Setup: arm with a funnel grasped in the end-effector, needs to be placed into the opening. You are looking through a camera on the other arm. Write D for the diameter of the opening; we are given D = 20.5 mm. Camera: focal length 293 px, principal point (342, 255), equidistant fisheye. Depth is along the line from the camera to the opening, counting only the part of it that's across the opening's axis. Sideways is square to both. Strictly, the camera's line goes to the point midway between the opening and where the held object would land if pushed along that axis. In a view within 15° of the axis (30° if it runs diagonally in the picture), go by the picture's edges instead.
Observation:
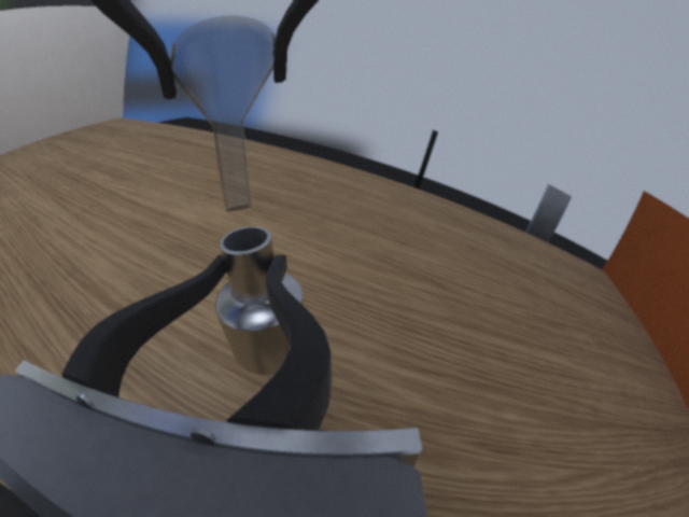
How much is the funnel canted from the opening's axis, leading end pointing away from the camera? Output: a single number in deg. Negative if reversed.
-29.0
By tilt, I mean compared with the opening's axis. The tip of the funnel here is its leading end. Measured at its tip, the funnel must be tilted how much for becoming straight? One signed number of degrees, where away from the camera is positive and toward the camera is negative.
+29.0°
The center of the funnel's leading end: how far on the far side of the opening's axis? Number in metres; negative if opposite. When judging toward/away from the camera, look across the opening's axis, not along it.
0.0015
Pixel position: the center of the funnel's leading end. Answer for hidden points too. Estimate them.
(238, 208)
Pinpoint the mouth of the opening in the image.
(245, 238)
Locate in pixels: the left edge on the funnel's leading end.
(226, 211)
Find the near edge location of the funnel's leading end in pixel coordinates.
(238, 207)
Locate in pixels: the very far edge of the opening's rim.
(243, 228)
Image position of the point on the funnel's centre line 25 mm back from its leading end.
(231, 153)
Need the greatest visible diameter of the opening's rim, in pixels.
45
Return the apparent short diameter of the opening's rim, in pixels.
22
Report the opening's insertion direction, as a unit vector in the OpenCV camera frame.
[0.00, 0.83, 0.56]
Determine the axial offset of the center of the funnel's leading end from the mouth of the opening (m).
0.0142
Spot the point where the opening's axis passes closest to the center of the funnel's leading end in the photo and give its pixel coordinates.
(239, 210)
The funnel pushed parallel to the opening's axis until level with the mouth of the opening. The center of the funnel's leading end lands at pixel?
(244, 237)
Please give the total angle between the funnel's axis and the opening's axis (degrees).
29.0
